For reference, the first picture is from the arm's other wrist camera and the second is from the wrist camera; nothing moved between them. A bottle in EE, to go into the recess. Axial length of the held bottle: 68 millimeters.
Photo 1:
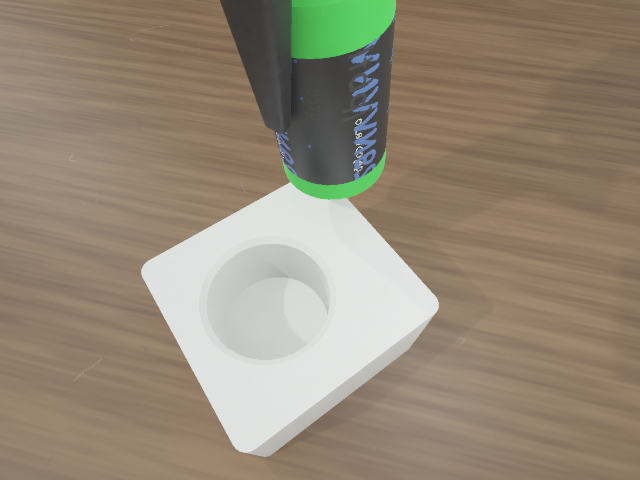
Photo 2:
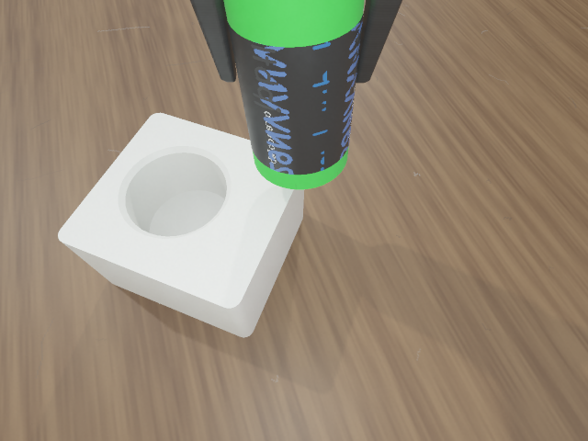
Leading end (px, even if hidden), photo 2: (300, 157)
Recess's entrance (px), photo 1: (268, 295)

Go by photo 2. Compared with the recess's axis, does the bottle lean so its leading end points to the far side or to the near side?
Near side

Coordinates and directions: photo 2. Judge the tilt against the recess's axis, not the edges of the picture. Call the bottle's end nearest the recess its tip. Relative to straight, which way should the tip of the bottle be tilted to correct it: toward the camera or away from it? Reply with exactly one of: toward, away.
away
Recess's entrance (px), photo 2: (175, 188)
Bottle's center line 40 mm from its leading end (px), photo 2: (295, 30)
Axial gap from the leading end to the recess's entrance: 10 mm

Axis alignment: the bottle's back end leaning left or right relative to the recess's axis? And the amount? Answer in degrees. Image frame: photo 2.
Left, 1°
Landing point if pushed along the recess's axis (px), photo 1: (333, 183)
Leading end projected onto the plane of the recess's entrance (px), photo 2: (300, 176)
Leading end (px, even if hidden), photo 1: (334, 162)
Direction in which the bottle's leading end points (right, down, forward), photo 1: [0.09, 0.49, 0.86]
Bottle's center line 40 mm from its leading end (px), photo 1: (322, 33)
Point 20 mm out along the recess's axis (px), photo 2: (155, 148)
